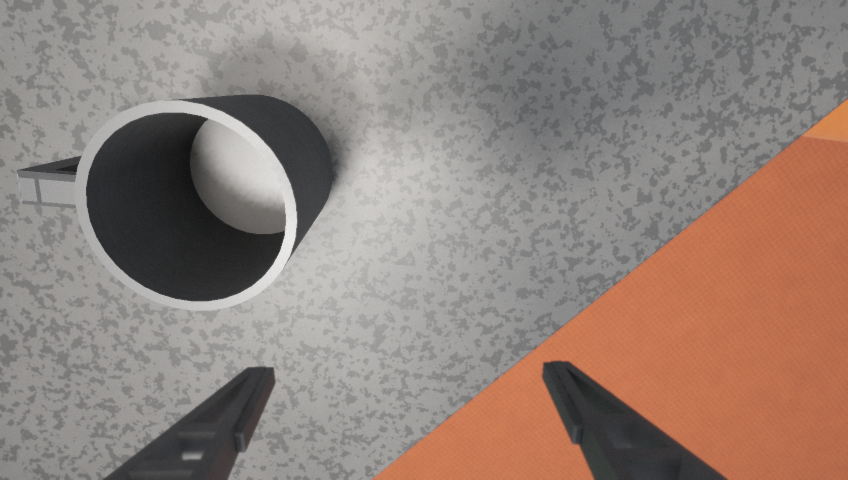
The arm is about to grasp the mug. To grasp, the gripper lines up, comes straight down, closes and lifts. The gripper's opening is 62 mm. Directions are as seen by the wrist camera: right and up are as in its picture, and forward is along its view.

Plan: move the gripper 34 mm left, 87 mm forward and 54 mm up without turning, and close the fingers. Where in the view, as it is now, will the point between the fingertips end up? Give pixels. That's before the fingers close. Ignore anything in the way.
(333, 184)

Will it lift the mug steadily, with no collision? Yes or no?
Yes

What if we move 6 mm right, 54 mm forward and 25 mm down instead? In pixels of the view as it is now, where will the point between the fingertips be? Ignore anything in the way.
(431, 401)
